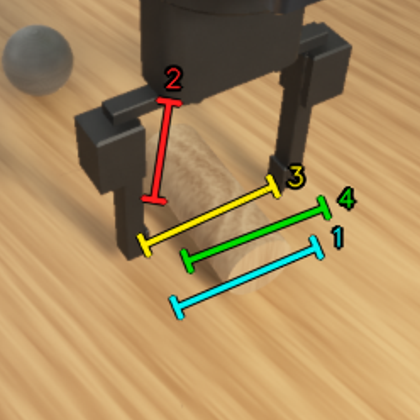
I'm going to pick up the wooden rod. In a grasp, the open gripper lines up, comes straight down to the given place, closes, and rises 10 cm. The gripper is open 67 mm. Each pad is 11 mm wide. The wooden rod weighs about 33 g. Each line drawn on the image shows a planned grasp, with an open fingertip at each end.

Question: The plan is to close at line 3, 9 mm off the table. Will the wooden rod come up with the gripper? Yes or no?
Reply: Yes
